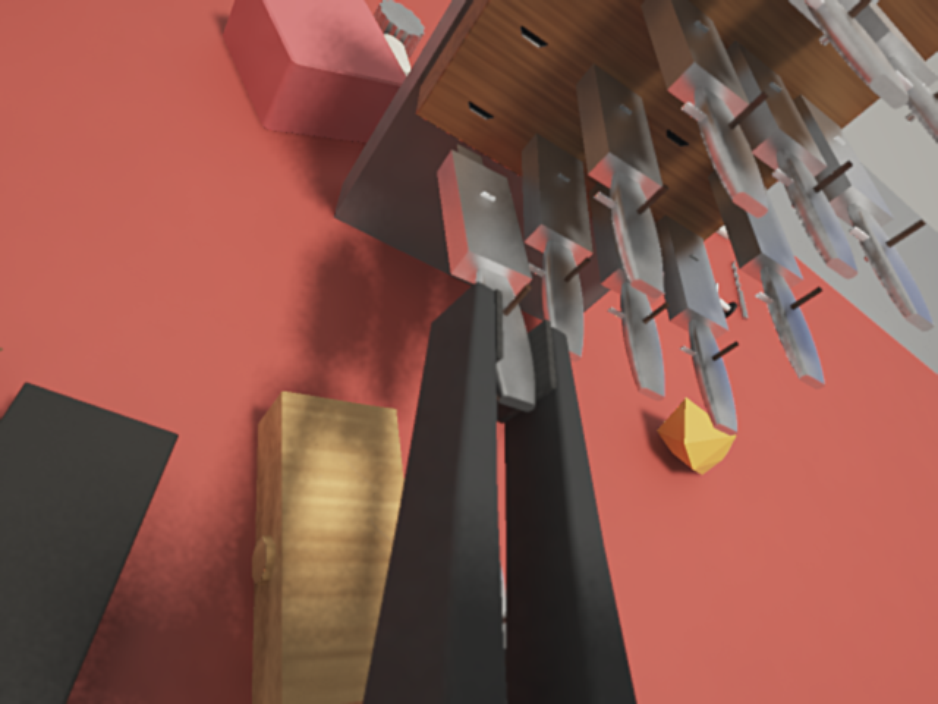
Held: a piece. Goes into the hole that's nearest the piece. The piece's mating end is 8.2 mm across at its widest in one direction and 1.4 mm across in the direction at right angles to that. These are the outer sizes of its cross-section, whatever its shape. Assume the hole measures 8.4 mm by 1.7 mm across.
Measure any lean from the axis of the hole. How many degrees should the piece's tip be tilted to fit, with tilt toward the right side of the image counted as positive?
8°
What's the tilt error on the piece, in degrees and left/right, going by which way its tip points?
8° left
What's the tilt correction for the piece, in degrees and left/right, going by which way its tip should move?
8° right
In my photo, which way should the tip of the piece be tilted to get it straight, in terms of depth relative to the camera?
Toward the camera
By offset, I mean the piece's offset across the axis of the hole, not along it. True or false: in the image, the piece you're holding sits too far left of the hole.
True
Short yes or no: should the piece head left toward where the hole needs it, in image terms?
No
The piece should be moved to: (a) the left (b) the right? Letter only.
b
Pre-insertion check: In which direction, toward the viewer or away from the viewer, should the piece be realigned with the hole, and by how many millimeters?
Toward the viewer, 4.7 mm
